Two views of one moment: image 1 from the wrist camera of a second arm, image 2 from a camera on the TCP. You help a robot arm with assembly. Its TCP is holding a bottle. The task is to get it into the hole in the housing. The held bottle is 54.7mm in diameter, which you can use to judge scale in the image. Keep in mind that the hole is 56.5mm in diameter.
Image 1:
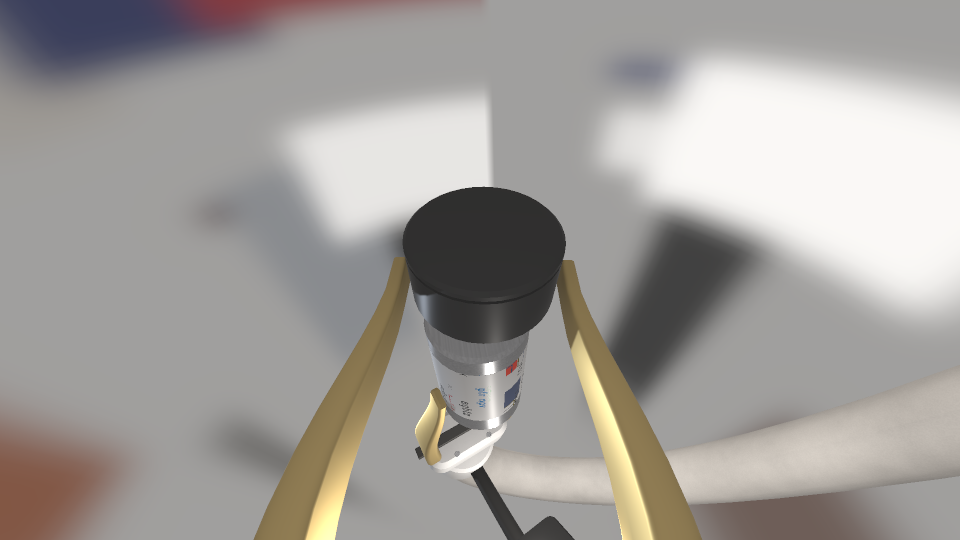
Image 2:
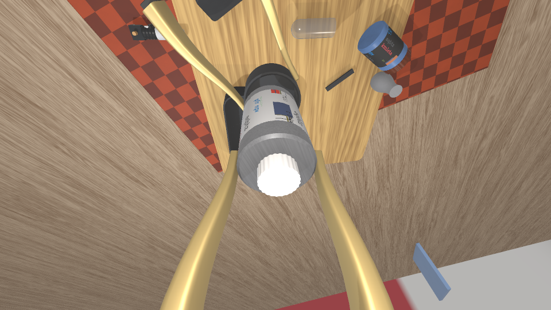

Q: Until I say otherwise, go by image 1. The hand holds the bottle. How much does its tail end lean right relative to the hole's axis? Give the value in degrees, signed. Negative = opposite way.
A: +2

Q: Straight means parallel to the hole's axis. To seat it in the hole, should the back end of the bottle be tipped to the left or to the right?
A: left

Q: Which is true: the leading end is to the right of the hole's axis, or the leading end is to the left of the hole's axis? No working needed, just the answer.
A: left

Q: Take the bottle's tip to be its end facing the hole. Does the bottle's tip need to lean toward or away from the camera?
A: It needs to lean toward the camera.

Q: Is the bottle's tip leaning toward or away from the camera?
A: It's leaning away from the camera.
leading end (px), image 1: (476, 313)
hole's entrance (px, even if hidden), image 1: (483, 282)
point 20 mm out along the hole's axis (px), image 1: (482, 307)
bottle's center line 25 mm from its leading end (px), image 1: (478, 340)
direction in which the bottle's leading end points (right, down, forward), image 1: [-0.03, -0.70, -0.72]
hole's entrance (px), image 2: (272, 101)
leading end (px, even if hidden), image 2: (270, 111)
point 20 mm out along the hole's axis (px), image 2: (273, 109)
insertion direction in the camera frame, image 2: [-0.06, -0.65, 0.76]
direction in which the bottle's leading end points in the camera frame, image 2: [-0.08, -0.62, 0.78]
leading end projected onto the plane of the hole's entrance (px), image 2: (269, 101)
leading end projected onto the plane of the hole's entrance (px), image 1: (476, 285)
